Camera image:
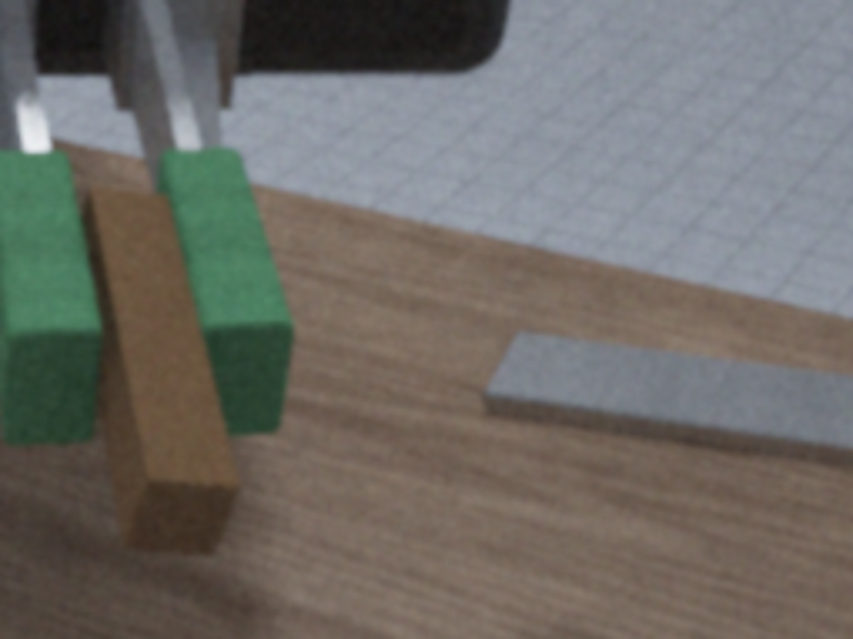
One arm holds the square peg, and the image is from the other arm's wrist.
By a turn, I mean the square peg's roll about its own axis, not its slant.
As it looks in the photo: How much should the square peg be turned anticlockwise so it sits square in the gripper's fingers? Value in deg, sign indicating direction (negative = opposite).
10.9

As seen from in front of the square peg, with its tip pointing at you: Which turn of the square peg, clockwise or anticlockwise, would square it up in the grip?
Anticlockwise
